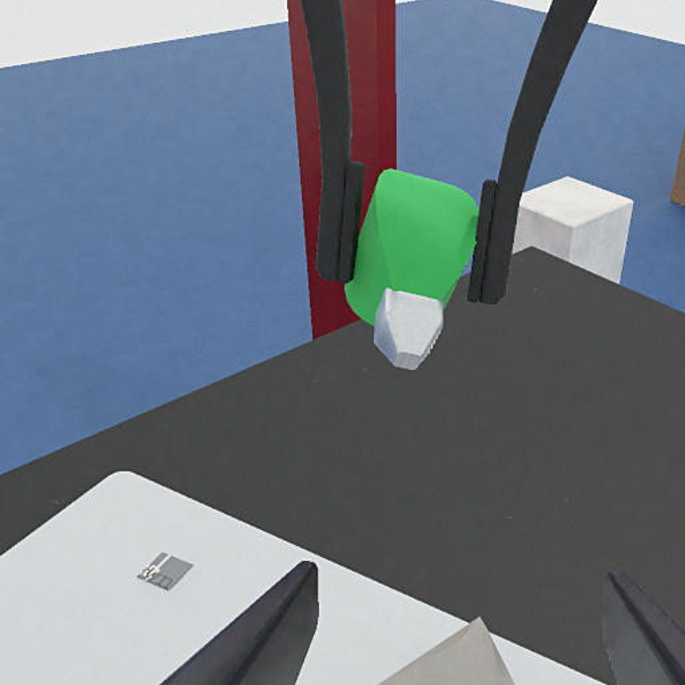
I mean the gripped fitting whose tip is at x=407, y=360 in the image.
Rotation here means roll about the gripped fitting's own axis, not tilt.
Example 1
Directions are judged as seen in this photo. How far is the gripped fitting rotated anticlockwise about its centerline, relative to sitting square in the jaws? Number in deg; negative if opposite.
-17

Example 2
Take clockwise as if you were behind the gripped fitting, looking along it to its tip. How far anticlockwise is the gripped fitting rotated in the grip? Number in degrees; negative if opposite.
17
